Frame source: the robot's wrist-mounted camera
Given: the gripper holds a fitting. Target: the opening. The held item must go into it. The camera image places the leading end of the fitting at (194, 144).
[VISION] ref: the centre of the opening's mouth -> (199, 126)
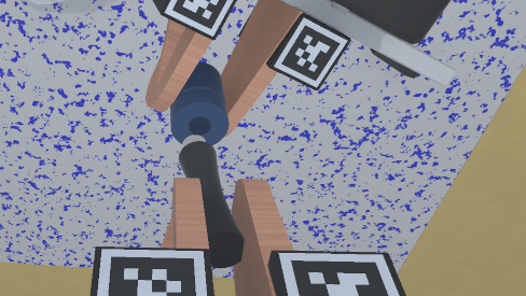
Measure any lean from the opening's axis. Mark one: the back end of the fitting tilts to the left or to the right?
right

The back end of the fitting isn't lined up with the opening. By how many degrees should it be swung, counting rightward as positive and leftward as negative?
-5.8°

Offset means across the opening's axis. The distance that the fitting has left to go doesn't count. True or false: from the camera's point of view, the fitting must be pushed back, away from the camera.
True

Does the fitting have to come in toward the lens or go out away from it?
out

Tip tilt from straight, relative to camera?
7.0° away from the camera.

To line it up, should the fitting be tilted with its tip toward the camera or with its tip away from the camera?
Tilt it 7.0° with its tip toward the camera.

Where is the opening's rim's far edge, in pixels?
(200, 135)

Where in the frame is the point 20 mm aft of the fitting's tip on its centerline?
(207, 192)

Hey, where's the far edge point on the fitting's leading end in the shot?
(195, 155)

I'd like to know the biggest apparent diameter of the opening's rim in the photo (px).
23

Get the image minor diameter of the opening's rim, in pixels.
19

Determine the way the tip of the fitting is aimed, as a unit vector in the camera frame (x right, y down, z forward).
[-0.04, -0.54, 0.84]

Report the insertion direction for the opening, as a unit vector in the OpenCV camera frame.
[0.04, -0.65, 0.76]

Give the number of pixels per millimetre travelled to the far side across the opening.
2.7

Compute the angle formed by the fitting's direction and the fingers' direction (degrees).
9.1

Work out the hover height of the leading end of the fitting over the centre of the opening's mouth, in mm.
24.2

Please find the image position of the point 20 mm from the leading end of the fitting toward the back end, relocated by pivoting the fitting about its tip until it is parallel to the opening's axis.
(198, 201)

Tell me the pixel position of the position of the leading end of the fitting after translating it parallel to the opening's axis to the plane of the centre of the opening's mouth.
(189, 90)
